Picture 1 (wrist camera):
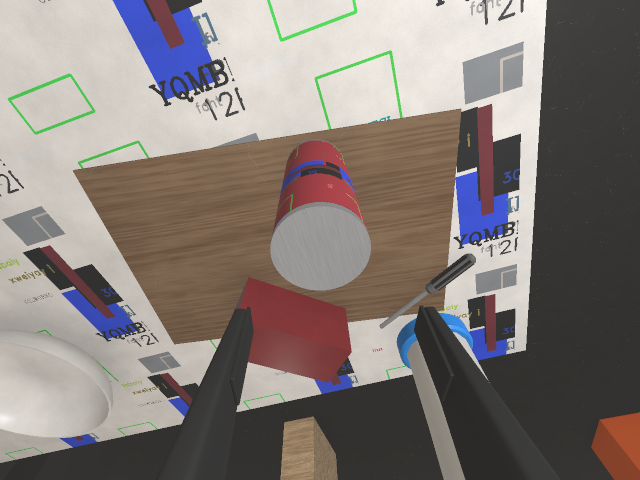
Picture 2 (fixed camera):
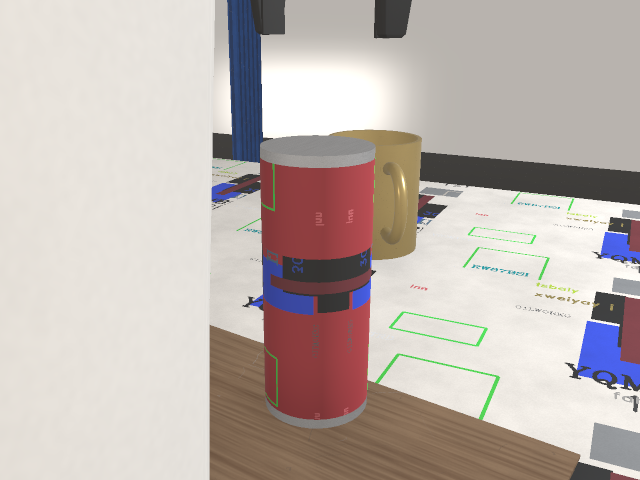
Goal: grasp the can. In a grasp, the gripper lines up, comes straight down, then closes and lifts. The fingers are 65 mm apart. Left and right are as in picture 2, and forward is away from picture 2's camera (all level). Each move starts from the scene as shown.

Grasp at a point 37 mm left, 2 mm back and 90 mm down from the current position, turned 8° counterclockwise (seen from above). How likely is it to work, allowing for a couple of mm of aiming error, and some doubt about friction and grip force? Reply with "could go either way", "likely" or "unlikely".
unlikely

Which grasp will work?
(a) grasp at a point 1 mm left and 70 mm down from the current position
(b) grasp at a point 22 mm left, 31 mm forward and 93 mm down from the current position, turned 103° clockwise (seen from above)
(a)

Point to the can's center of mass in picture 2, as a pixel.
(316, 280)

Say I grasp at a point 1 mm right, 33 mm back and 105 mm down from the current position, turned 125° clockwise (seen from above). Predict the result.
It slips out as the fingers close.

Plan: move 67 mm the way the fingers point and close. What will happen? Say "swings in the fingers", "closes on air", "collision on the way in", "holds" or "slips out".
holds

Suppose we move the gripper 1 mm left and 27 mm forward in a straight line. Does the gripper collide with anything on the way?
No.
